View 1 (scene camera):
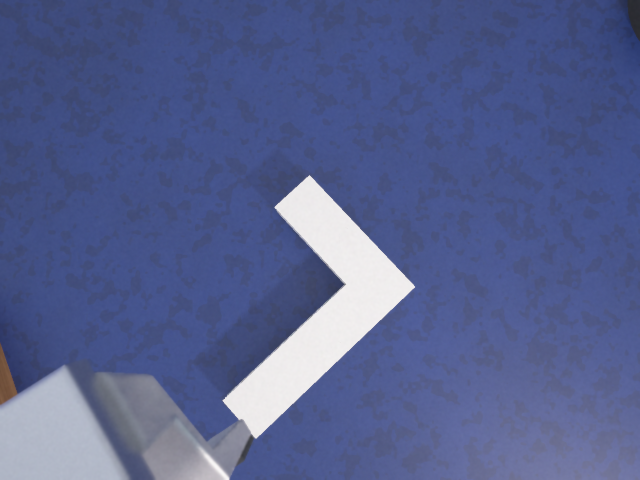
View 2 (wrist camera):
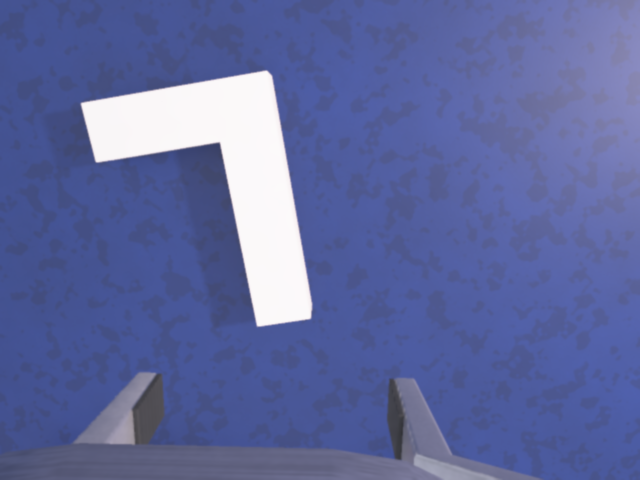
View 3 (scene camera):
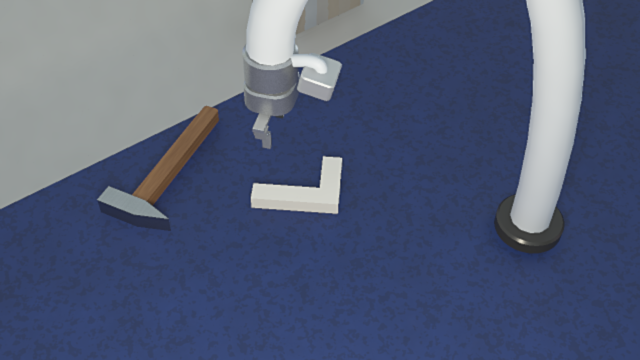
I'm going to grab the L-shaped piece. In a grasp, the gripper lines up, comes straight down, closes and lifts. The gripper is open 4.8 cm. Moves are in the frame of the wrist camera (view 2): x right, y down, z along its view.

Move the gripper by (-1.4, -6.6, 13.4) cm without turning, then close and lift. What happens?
It's held firmly, and lifts cleanly.

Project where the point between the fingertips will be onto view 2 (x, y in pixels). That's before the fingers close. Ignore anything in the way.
(270, 173)

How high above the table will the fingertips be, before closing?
1.0 cm

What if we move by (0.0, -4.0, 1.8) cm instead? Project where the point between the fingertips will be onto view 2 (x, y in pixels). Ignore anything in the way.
(282, 213)

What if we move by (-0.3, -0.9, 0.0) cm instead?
(260, 354)
